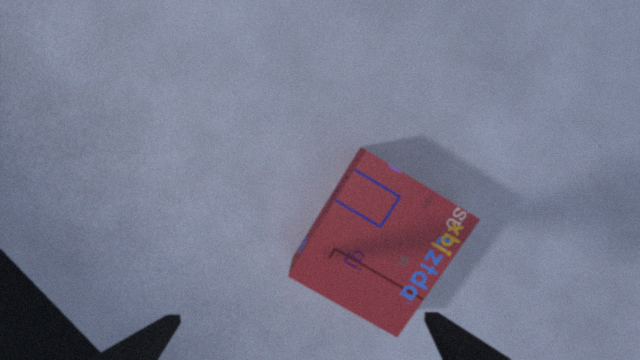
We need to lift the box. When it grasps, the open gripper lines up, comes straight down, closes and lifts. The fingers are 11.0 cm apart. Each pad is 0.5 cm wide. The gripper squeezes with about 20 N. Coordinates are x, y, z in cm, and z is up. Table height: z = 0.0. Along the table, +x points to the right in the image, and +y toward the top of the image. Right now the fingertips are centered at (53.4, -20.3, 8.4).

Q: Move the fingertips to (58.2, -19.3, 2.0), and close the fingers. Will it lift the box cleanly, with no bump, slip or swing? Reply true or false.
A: true
